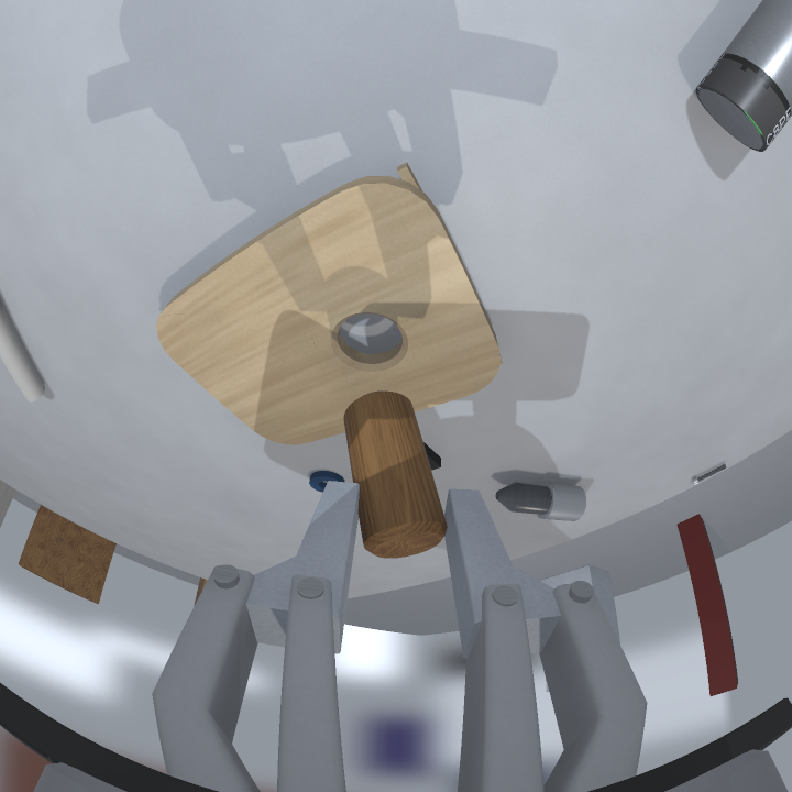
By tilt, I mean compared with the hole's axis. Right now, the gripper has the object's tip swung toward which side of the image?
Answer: Left
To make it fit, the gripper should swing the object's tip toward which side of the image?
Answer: Right
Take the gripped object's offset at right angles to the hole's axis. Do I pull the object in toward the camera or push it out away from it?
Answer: Pull it in toward the camera, 5.5 mm.
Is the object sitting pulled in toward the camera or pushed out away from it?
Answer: Pushed out away from the camera, 5.5 mm.
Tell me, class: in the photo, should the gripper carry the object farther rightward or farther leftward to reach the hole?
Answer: It should carry it farther leftward.
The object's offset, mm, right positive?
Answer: 5.1 mm
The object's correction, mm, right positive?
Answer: -5.1 mm
